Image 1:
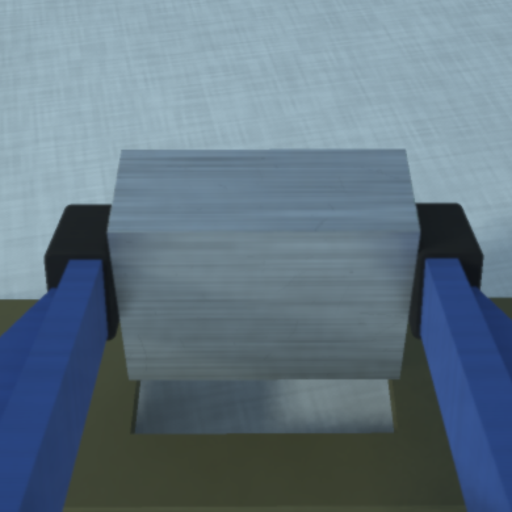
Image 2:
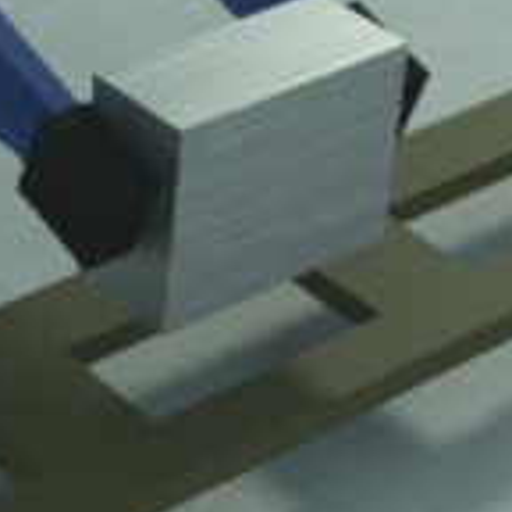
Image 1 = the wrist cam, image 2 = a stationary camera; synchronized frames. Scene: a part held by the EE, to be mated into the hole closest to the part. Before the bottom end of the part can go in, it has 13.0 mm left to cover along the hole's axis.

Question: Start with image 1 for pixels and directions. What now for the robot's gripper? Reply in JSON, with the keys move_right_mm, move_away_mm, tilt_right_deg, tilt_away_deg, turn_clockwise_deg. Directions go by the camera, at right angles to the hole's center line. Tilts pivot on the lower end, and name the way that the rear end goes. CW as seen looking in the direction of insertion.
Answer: {"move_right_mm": 0.0, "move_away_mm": 0.0, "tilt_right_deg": 0, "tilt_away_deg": 0, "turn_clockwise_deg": 0}
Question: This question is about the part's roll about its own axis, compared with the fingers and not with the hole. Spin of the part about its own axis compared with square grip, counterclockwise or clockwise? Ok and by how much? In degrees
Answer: 0°
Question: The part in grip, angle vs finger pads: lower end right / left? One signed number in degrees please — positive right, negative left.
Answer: 0
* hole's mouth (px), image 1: (264, 385)
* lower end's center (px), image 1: (264, 336)
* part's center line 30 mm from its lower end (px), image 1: (263, 202)
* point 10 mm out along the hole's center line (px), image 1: (264, 348)
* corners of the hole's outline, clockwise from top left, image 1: (141, 341), (387, 340), (398, 432), (130, 433)
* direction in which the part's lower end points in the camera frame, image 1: [0.00, 0.75, 0.66]
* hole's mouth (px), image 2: (225, 331)
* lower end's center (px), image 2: (233, 256)
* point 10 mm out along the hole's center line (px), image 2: (231, 274)
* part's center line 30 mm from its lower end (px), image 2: (251, 75)
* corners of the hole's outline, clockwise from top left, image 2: (63, 349), (288, 250), (382, 314), (155, 421)
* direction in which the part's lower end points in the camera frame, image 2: [-0.05, 0.91, 0.40]
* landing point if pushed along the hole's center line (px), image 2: (225, 331)
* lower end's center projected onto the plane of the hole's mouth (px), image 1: (264, 385)
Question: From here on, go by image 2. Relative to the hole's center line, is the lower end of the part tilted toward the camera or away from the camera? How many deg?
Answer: 0°
